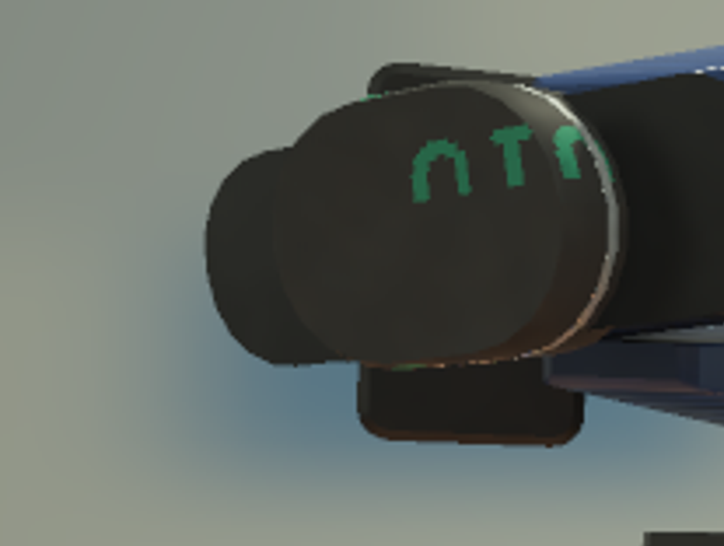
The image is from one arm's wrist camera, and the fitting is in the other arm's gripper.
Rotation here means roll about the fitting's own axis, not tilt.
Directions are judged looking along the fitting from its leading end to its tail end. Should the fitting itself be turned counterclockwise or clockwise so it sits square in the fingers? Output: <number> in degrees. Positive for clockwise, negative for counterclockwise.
+7
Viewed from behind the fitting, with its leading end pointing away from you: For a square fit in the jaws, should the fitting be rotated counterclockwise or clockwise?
Counterclockwise
